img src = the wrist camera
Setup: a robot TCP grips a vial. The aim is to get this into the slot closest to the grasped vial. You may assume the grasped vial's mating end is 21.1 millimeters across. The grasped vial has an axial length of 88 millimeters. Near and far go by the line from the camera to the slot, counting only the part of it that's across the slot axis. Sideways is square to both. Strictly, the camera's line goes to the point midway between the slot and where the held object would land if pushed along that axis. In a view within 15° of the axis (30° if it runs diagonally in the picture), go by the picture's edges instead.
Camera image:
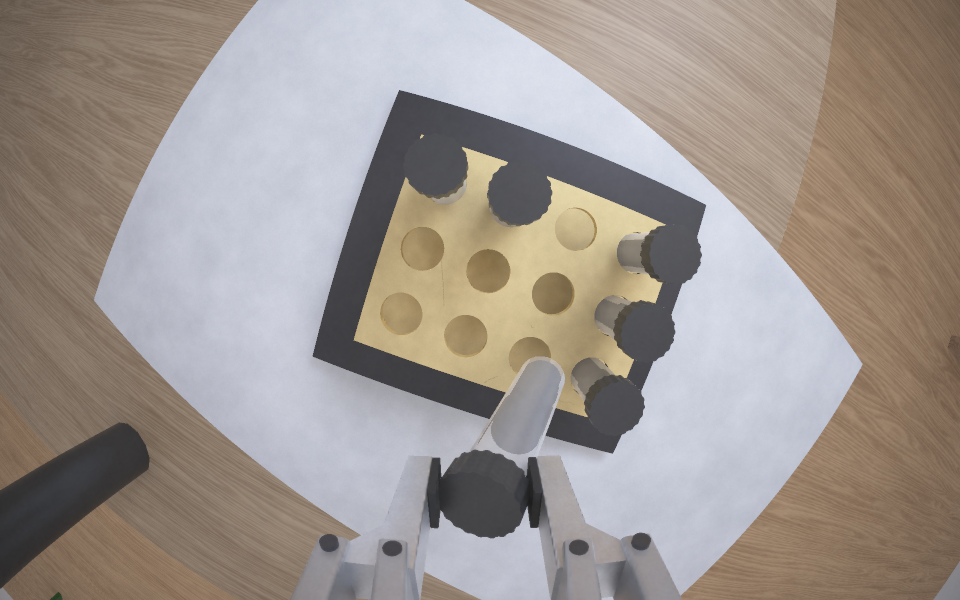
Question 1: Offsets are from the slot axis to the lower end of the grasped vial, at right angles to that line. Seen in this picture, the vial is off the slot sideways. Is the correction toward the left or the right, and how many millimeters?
Toward the left, 1.7 mm
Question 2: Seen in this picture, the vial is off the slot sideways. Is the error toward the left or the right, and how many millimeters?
Toward the right, 1.7 mm
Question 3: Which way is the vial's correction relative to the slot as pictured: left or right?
Left
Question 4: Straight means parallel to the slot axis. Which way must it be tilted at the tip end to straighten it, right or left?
left
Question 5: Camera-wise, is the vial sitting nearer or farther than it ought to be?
farther
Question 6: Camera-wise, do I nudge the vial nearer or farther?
nearer
